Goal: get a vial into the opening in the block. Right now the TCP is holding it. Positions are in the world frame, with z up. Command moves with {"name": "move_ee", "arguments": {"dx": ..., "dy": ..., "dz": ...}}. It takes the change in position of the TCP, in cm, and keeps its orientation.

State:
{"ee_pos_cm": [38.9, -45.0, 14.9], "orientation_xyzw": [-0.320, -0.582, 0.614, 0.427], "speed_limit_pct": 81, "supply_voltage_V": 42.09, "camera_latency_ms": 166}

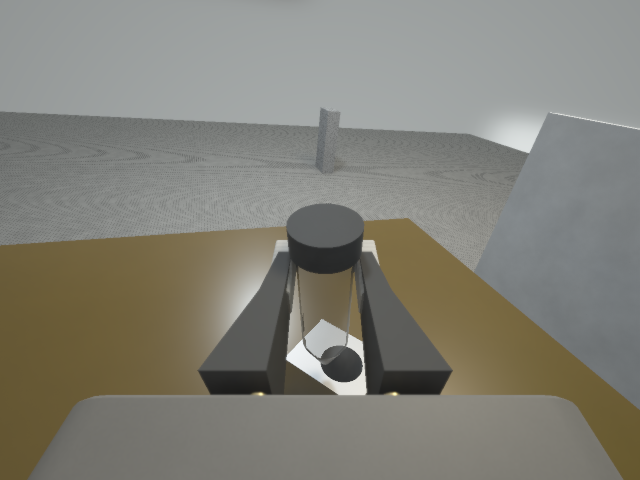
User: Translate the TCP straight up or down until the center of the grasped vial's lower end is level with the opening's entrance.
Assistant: {"name": "move_ee", "arguments": {"dx": 0.0, "dy": 0.0, "dz": -1.0}}
